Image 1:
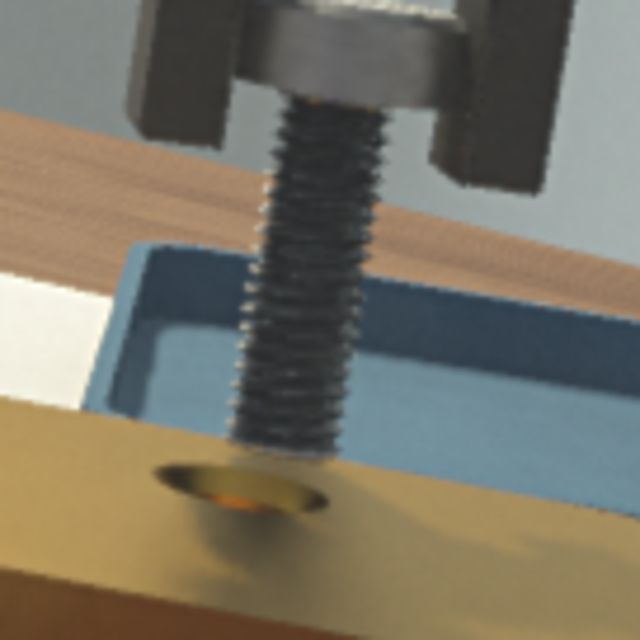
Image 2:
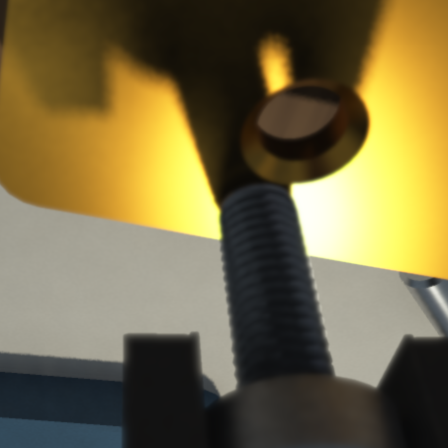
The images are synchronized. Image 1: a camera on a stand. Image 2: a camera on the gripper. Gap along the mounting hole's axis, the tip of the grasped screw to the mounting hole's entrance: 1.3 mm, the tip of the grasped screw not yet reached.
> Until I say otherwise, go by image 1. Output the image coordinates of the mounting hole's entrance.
(240, 487)
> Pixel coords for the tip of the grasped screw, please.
(281, 450)
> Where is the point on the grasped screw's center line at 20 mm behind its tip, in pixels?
(319, 209)
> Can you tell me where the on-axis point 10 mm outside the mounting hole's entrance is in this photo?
(262, 365)
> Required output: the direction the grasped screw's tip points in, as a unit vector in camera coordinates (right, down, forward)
[-0.15, 0.97, 0.17]
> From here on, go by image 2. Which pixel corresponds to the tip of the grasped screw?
(257, 211)
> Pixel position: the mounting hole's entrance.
(305, 135)
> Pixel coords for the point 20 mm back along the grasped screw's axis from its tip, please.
(279, 345)
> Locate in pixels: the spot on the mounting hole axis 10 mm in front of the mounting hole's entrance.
(320, 192)
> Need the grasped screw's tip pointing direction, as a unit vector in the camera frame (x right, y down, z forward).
[0.01, -0.76, 0.65]
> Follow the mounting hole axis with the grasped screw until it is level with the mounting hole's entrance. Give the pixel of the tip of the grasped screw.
(255, 204)
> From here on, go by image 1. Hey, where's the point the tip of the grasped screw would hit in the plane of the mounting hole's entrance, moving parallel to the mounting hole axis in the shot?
(278, 465)
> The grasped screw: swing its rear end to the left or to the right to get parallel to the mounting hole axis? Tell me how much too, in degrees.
Right, 1 degree
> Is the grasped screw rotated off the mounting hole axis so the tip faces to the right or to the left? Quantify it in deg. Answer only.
Right, 1 degree
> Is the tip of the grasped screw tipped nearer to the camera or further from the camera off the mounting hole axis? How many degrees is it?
Nearer, 3 degrees
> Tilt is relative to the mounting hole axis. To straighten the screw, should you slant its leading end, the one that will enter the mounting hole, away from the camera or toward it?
away
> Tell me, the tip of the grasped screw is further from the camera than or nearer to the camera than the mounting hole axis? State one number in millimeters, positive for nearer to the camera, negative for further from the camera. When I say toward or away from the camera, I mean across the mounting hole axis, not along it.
-10.9
